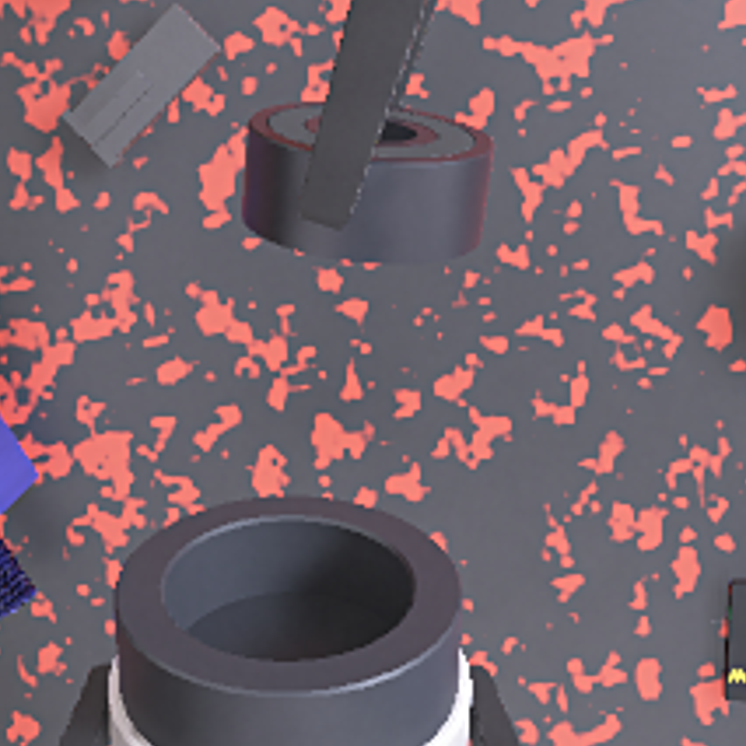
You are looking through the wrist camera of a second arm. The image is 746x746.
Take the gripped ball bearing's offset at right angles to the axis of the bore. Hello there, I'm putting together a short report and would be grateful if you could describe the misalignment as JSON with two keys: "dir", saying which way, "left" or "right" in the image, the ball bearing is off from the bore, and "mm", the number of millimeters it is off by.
{"dir": "right", "mm": 9.3}

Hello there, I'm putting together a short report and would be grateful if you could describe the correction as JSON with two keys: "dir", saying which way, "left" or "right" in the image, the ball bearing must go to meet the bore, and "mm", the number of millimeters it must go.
{"dir": "left", "mm": 9.3}

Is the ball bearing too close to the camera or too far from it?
Too far

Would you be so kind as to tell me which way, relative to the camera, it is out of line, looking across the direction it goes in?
Away from the camera

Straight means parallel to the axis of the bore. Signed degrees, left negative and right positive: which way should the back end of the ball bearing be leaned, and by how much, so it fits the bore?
-5.2°
